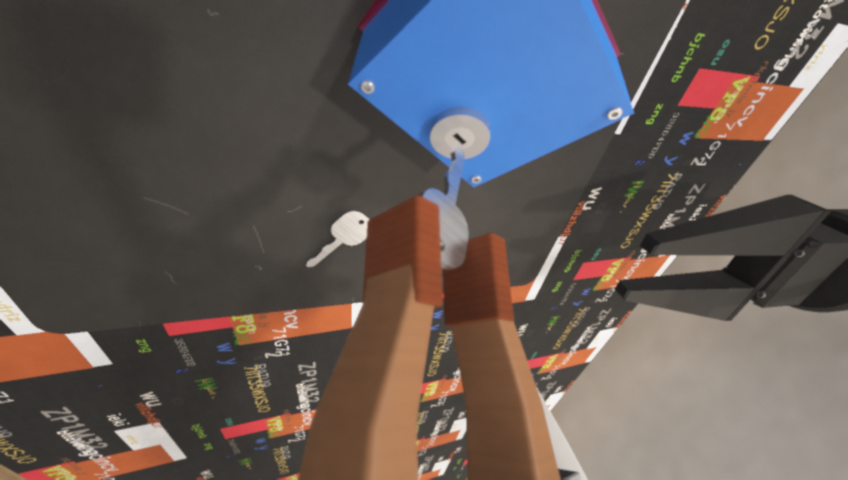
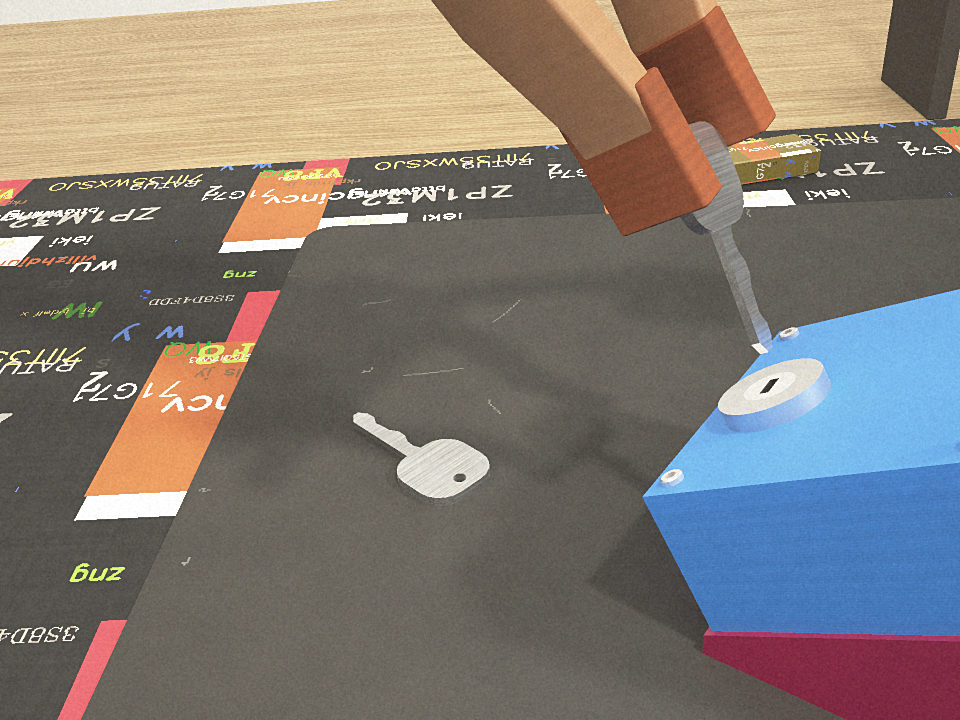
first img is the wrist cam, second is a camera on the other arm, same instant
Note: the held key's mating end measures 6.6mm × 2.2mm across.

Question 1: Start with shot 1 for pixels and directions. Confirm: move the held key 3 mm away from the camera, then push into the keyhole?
Not yet. Tilt the held key's rear end 6° right and 7° away from the camera, pivoting on its tip. Then make that move, and slide it straight in.
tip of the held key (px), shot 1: [458, 147]
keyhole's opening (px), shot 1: [459, 138]
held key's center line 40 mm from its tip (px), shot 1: [442, 222]
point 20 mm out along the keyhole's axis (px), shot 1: [458, 175]
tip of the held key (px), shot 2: [766, 351]
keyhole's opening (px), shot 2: [769, 386]
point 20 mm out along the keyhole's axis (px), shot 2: [733, 311]
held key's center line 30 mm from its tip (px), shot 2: [722, 229]
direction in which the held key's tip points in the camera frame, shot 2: [0.36, 0.93, 0.09]
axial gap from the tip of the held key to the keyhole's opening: 8 mm
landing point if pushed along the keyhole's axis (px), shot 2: [779, 379]
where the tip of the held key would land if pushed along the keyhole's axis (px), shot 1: [459, 133]
